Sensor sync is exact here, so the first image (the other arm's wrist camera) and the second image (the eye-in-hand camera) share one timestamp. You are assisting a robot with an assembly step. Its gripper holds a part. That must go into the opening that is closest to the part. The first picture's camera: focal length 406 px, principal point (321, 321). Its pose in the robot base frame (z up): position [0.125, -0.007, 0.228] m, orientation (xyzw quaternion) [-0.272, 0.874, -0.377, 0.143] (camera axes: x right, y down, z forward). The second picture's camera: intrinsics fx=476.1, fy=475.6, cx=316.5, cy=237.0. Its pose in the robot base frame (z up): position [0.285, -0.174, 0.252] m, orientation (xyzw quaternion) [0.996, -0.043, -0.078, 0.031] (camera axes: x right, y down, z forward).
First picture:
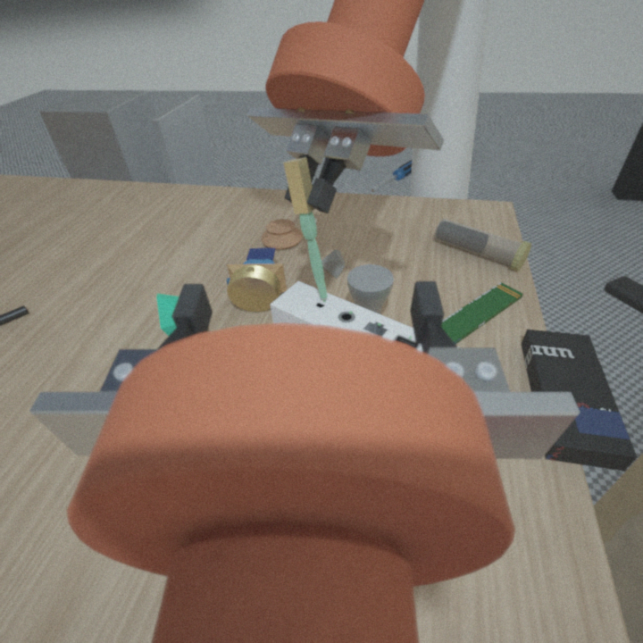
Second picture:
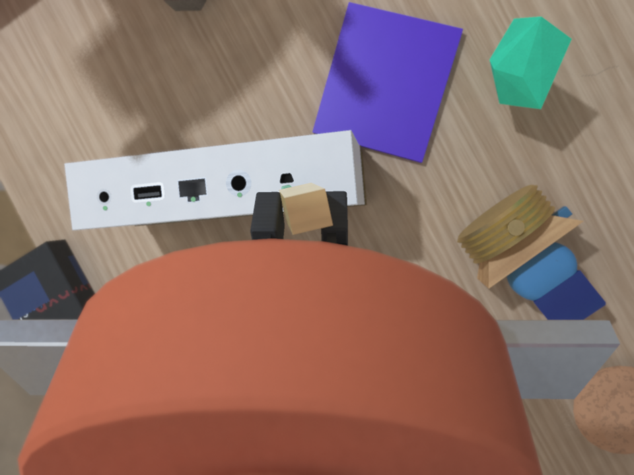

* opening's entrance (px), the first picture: (319, 305)
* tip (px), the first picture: (323, 297)
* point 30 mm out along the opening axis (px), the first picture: (317, 265)
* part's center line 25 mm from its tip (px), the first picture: (315, 260)
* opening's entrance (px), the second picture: (286, 178)
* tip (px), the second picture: (286, 188)
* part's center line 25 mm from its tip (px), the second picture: (290, 193)
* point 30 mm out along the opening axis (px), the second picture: (267, 173)
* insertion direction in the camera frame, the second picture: [0.15, -0.07, 0.99]
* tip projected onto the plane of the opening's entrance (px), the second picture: (287, 189)
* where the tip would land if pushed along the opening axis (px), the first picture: (323, 301)

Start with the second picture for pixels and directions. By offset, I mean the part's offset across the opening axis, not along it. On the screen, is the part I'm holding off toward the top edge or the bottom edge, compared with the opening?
bottom

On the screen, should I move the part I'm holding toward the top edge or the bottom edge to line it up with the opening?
top

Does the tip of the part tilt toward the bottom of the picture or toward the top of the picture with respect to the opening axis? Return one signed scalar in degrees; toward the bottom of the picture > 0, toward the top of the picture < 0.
-5

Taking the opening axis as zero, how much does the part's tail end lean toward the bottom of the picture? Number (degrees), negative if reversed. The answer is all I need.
5

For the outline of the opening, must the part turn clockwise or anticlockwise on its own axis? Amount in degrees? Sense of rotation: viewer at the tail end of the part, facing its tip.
clockwise, 7 deg

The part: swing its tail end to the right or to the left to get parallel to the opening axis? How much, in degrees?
left, 16 deg

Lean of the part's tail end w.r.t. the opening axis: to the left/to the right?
right

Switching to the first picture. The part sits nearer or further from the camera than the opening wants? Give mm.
Further, 3.6 mm.
